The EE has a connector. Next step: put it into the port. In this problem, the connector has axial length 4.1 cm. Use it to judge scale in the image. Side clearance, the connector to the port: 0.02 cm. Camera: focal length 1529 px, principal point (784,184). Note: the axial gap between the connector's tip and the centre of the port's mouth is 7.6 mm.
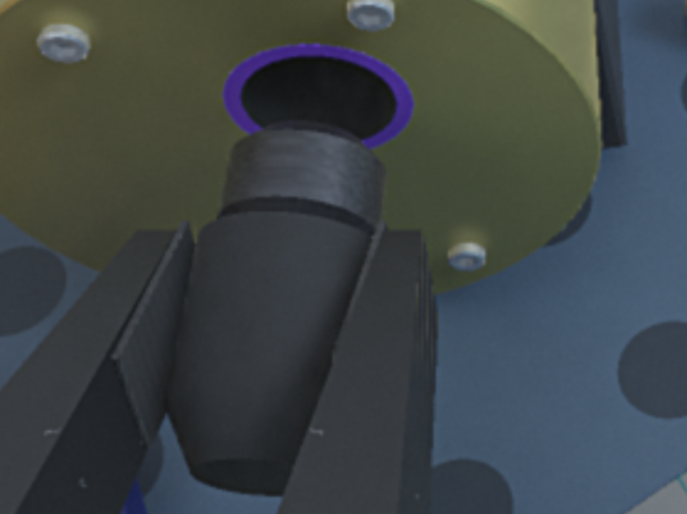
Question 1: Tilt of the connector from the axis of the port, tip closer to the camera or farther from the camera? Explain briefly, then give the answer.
Tip at (312,146)
30 mm back along its center line: (274,382)
If it were straight, that would be at (296,369)
The difference has a component of 17.2 px farther from the camera
At about 4.18 px/mm, that's 17.2 / 4.18 = 4.1 mm
Its back end leans asin(4.1 / 30) = 8° that way, so its tip points closer to the camera
Answer: Closer

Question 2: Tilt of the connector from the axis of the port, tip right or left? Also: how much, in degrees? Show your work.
Tip at (312,146)
30 mm back along its center line: (274,382)
If it were straight, that would be at (296,369)
The difference has a component of 21.8 px left
At about 9.51 px/mm, that's 21.8 / 9.51 = 2.3 mm
Its back end leans asin(2.3 / 30) = 4° that way, so its tip points right
Answer: 4° right

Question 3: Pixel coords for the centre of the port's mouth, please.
(319,102)

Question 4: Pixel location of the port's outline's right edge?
(396,108)

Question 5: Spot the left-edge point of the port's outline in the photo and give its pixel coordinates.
(240,96)

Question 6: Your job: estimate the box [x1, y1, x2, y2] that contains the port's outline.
[240, 55, 396, 146]

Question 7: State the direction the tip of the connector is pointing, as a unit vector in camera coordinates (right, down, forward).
[0.00, -0.89, 0.46]

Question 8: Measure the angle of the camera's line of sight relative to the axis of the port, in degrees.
53

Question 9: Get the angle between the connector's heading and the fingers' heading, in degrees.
26

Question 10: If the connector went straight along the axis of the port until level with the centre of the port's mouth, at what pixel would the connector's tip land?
(315,97)
